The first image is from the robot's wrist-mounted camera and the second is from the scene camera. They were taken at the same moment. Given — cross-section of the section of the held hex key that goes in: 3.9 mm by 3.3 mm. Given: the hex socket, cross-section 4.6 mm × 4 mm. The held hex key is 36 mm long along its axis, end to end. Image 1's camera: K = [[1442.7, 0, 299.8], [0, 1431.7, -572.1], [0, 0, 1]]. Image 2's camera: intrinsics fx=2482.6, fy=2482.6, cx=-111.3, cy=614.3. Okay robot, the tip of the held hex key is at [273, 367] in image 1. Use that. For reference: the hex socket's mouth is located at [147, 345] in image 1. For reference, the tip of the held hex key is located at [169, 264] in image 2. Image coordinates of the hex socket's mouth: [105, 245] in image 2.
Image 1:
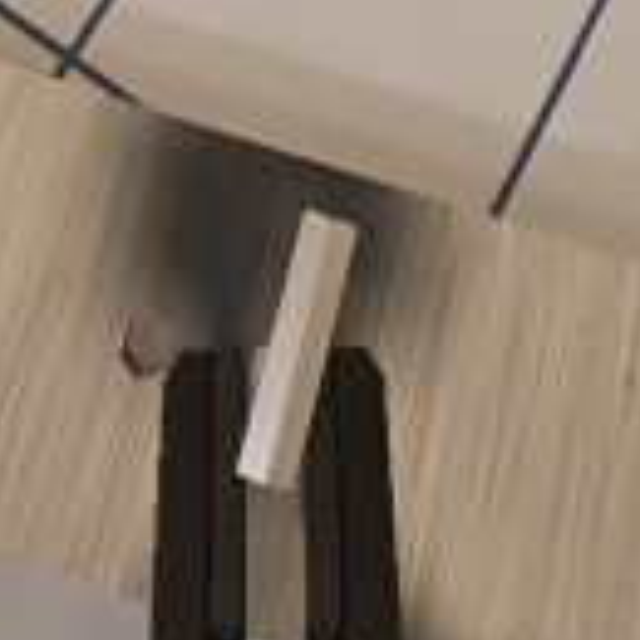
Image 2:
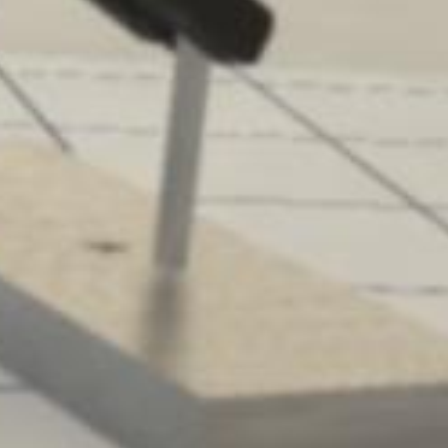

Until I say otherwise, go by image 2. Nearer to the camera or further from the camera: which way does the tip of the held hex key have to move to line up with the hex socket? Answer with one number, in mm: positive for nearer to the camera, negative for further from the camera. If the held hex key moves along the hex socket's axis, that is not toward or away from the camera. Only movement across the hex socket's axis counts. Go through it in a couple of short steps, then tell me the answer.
Tip at [169, 264], hex socket at [105, 245]
Gap along the axis ≈ 0.7 mm
Pushed straight in, it lands at [168, 272]
Its miss has a component of 20.4 px nearer to the camera
Scale that way ≈ 2.53 px/mm
Offset = 20.4 / 2.53 = 8.1 mm
Answer: -8.1
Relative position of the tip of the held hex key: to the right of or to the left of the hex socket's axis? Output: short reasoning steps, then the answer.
Tip at [169, 264], hex socket at [105, 245]
Gap along the axis ≈ 0.7 mm
Pushed straight in, it lands at [168, 272]
Its miss has a component of 66.0 px to the right
Scale that way ≈ 10.39 px/mm
Offset = 66.0 / 10.39 = 6.4 mm
Answer: right
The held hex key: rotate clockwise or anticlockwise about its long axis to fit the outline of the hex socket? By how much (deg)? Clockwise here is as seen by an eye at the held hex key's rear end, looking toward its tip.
1° anticlockwise
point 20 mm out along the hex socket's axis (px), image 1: [125, 377]
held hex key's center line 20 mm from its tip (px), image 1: [274, 404]
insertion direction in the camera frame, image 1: [-0.02, 0.46, 0.89]
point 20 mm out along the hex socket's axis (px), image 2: [126, 39]
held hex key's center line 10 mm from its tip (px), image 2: [181, 160]
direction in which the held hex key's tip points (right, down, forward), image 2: [-0.07, 0.92, 0.38]
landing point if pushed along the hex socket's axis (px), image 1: [273, 366]
